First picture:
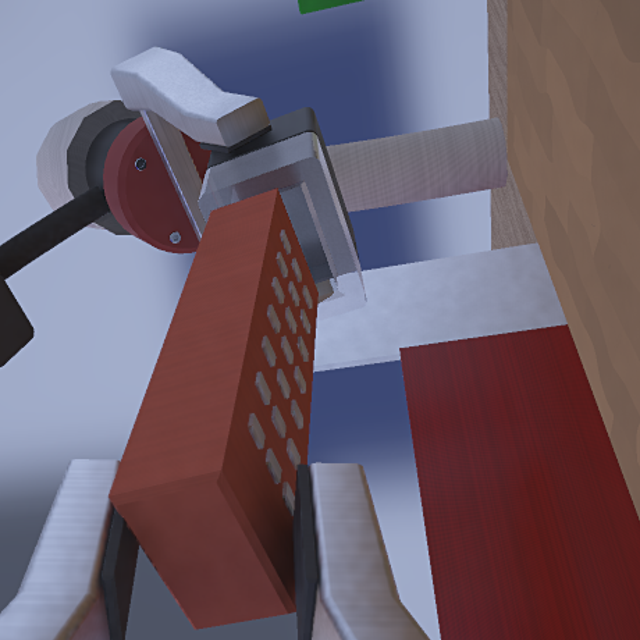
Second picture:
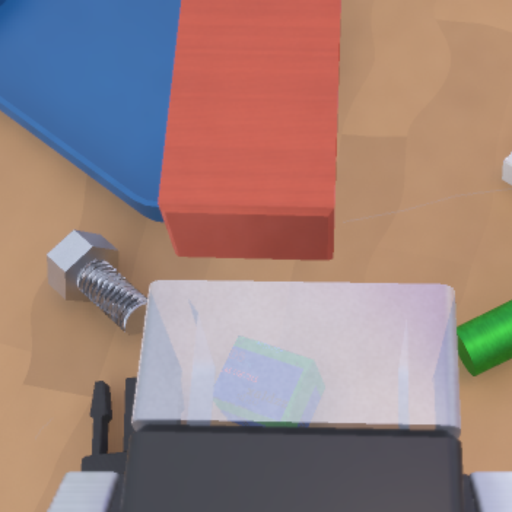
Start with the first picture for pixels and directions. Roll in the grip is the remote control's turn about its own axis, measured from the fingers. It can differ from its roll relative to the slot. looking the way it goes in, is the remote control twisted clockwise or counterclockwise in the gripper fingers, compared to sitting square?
counterclockwise
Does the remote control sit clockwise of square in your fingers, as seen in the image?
No
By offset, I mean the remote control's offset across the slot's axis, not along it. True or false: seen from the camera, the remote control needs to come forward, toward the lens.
False
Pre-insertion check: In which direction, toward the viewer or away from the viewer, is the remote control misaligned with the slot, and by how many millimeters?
Toward the viewer, 9.8 mm
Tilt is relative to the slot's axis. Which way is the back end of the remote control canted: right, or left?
It's canted left.
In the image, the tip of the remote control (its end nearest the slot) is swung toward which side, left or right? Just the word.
right
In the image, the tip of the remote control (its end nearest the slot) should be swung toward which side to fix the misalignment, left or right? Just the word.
left
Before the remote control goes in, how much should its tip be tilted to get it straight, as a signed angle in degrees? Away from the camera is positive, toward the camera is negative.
+1.8°
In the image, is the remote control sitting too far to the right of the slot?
No
